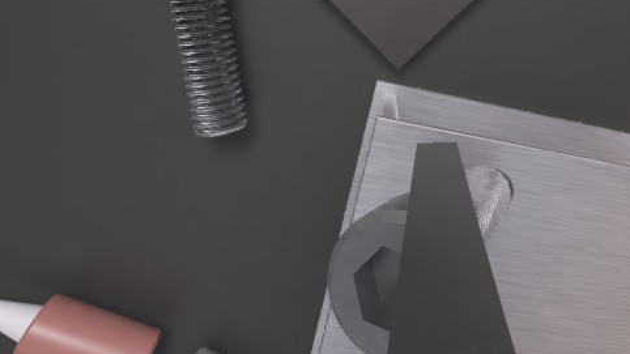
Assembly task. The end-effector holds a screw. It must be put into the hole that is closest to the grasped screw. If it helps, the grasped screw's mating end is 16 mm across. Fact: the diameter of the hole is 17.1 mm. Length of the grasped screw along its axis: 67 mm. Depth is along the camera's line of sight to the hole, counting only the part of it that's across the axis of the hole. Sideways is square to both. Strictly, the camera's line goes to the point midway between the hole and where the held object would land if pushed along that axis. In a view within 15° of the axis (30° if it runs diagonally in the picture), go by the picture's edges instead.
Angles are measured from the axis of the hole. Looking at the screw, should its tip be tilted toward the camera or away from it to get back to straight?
toward
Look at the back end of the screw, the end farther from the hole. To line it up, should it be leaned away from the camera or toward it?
Away
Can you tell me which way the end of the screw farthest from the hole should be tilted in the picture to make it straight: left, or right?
Right
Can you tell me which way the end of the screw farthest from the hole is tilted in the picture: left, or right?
Left
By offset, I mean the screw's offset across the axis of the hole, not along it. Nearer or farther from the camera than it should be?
nearer
